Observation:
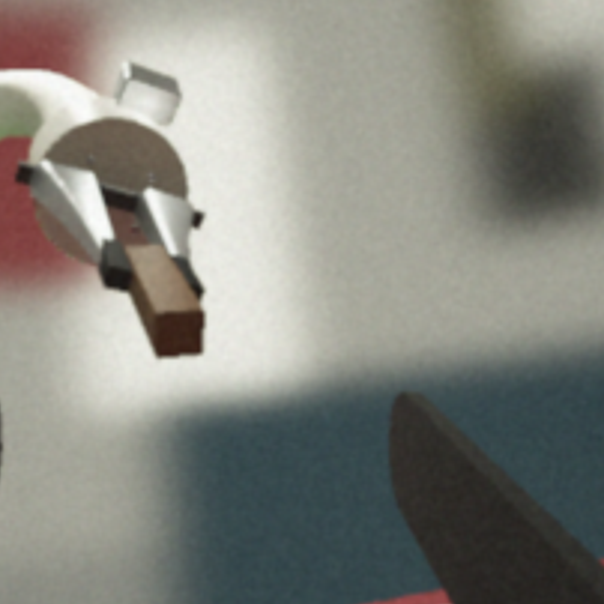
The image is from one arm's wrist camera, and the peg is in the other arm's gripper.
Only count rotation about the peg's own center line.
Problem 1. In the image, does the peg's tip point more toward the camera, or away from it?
toward

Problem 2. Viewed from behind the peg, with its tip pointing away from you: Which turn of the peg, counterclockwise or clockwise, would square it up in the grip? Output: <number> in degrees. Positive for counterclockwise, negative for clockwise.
17
